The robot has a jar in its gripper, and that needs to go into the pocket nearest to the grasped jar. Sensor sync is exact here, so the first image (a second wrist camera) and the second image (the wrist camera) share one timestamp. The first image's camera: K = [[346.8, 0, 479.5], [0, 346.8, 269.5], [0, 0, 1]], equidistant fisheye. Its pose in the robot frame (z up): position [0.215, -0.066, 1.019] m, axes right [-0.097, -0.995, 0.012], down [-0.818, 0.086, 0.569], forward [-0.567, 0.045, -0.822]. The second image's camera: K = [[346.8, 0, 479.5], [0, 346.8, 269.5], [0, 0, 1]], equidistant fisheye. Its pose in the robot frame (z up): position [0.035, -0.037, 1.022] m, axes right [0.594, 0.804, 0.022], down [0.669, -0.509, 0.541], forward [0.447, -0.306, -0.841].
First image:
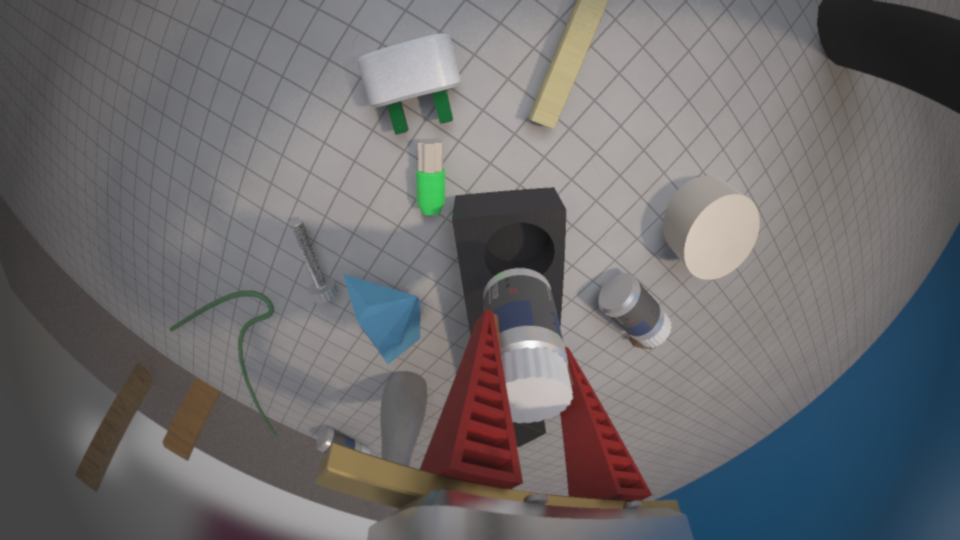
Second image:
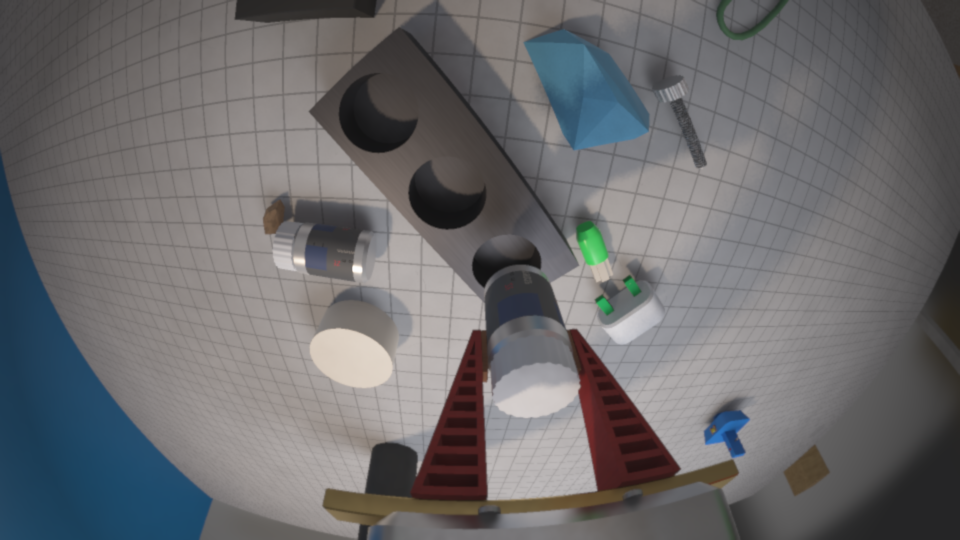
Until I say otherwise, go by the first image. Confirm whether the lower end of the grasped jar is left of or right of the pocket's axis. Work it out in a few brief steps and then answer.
Leading end at (517, 293), pocket at (519, 254)
Gap along the axis ≈ 27.8 mm
Pushed straight in, it lands at (511, 258)
Its miss has a component of 8.7 px left
Scale that way ≈ 1.99 px/mm
Offset = 8.7 / 1.99 = 4.4 mm
So: left

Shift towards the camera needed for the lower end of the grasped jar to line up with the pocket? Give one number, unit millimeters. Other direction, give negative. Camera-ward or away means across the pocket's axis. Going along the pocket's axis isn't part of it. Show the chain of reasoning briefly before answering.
The first image: leading end at (517, 293), pocket at (519, 254)
The second image: leading end at (517, 291), pocket at (506, 266)
Let g be the gap along the axis, d the offset away from the first image's camera, and s the offset to the right in the first image
s ≈ -4.4 mm
In the first image it looks 16.4 mm out along the axis: 0.54 g + 0.84 d + 0.02 s = 16.4
In the second image it looks 11.8 mm out along the axis: 0.54 g - 0.71 d + 0.45 s = 11.8
Solving: g = 27.8 mm, d = 1.7 mm
So: 1.7

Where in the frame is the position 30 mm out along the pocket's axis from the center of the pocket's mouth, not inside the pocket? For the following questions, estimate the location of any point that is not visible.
(527, 291)

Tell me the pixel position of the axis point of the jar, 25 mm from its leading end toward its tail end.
(522, 334)

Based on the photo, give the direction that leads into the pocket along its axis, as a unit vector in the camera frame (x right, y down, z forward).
[-0.01, -0.57, 0.82]

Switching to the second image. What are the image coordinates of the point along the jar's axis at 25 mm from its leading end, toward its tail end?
(524, 329)

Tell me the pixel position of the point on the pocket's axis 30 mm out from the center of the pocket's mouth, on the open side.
(512, 302)

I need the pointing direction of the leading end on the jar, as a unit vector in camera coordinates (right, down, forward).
[-0.02, -0.52, 0.85]

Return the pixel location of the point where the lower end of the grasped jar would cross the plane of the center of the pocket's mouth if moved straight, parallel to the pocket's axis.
(511, 259)
